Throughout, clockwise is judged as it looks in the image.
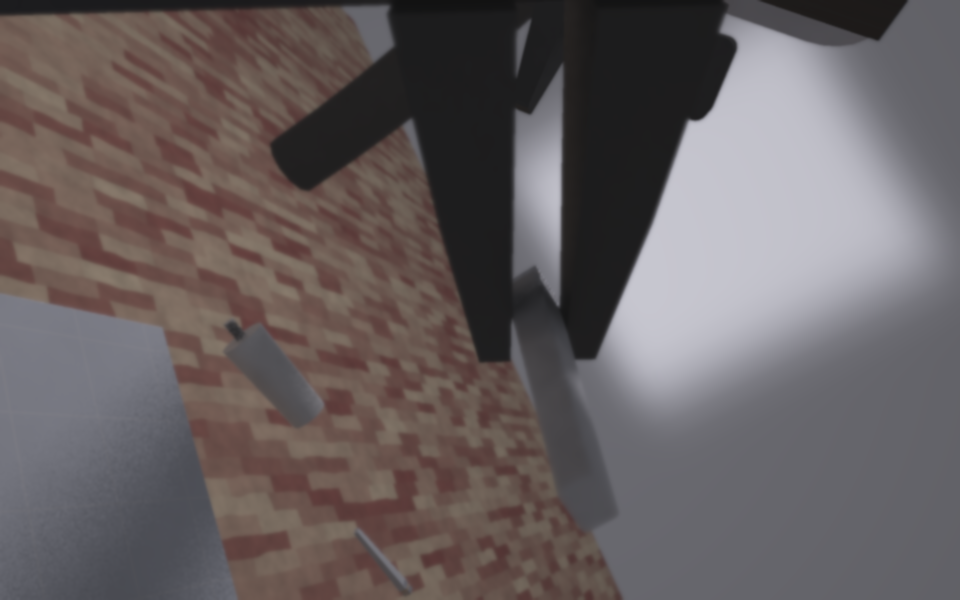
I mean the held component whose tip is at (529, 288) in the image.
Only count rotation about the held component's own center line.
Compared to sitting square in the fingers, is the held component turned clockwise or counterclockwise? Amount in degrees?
31.0° counterclockwise
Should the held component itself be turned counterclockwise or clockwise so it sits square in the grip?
Clockwise
